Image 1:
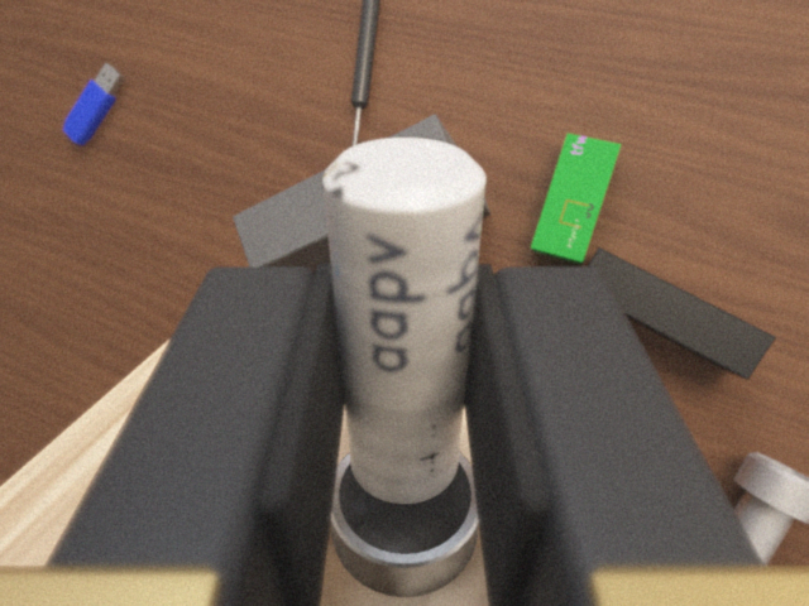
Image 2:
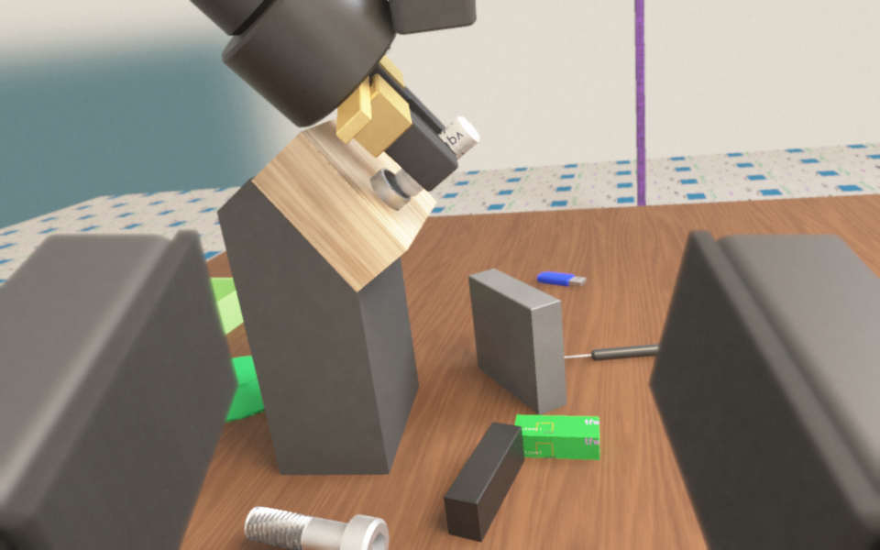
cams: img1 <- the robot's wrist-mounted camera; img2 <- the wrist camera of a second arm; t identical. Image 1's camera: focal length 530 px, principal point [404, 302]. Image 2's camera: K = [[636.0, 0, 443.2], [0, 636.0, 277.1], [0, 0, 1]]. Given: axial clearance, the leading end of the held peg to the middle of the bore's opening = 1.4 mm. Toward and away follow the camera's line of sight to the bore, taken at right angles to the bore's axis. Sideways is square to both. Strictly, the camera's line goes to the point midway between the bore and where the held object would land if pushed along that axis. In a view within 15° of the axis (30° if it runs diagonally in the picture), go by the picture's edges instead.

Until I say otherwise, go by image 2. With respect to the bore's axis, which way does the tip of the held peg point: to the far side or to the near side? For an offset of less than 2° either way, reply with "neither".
neither
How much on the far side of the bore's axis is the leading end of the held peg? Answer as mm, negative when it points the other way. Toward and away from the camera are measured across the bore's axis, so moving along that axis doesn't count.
1.5
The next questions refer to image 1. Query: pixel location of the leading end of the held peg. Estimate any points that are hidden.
[404, 461]
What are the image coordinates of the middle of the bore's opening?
[405, 489]
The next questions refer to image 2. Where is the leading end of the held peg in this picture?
[403, 186]
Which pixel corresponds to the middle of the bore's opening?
[396, 183]
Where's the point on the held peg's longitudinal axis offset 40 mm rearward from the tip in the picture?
[462, 135]
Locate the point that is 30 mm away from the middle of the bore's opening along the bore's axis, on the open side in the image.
[439, 145]
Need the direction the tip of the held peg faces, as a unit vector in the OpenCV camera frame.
[-0.74, 0.59, 0.32]
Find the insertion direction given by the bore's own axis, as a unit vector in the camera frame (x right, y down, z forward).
[-0.74, 0.59, 0.33]
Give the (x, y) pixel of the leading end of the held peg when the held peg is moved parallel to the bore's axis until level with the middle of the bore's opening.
[401, 188]
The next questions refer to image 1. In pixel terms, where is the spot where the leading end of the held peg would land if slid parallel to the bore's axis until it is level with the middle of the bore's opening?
[404, 467]
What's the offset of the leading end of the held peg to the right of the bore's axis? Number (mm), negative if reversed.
-0.1
